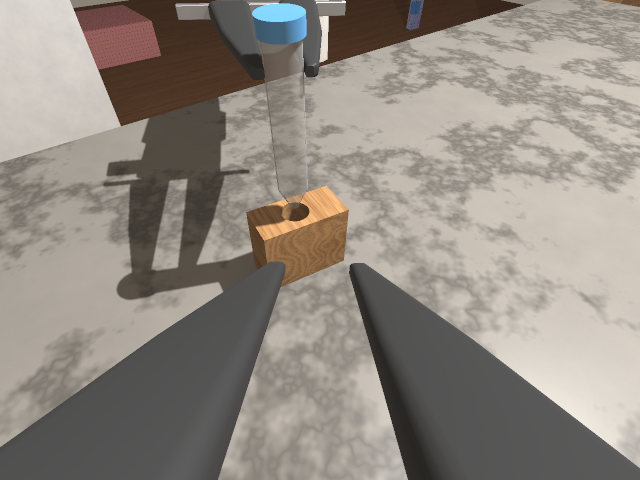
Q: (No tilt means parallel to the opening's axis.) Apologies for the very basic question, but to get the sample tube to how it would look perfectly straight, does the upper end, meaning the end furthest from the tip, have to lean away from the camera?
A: Yes

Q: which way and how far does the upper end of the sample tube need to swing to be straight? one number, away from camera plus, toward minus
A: +4.3°

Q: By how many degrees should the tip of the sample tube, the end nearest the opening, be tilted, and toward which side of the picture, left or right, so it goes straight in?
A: 1.5° to the left

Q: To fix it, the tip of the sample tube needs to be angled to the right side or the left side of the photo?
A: It needs to be angled to the left side.
